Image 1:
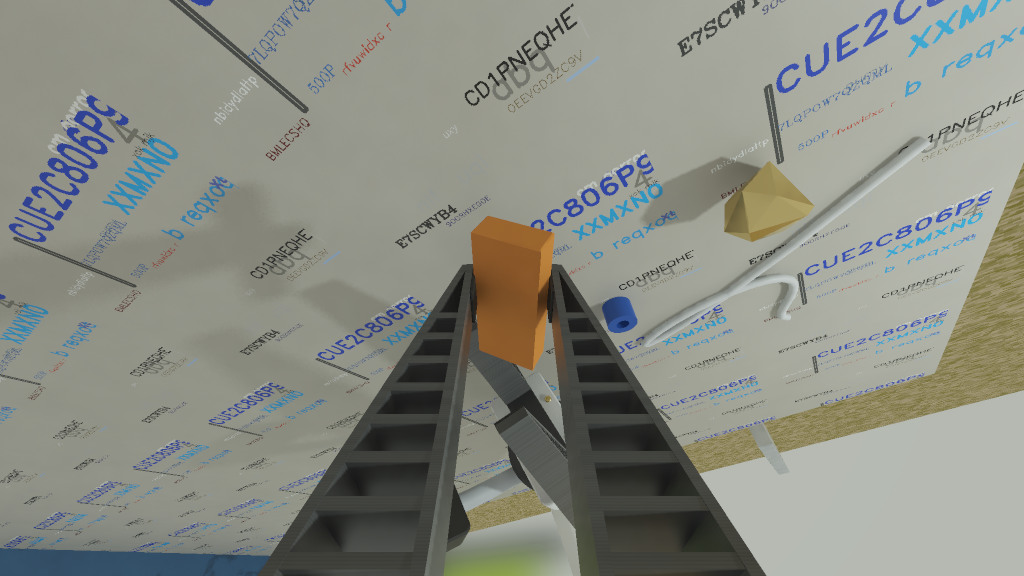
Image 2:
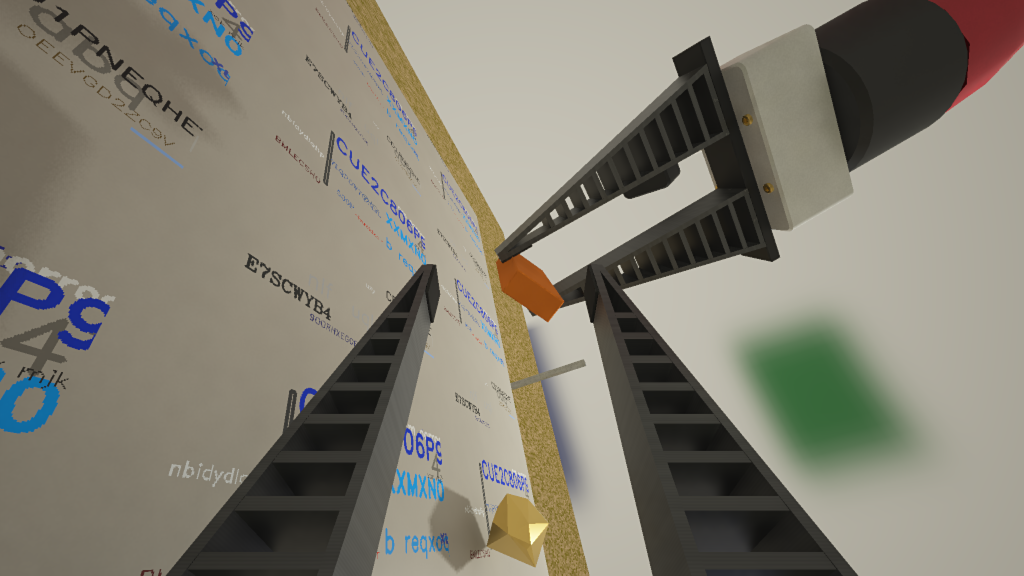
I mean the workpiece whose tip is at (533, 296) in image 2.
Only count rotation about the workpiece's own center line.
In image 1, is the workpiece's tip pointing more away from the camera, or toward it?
Away

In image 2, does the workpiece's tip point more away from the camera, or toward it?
Toward

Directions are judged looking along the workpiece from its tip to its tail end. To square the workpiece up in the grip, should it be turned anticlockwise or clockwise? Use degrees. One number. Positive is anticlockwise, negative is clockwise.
-25.5

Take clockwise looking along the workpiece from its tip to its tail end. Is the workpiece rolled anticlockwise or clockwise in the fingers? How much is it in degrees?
Anticlockwise, 25.5°

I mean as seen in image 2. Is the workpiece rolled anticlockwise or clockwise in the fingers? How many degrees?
Anticlockwise, 25.5°
